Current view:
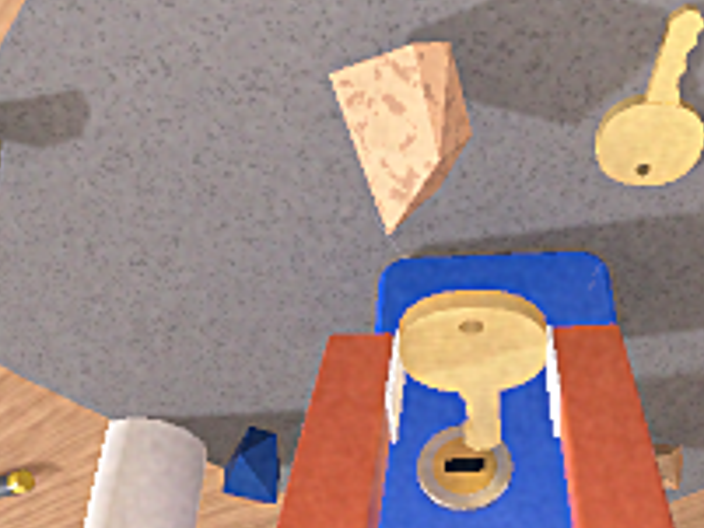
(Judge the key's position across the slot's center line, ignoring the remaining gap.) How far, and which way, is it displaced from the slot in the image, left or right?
4.1 mm right
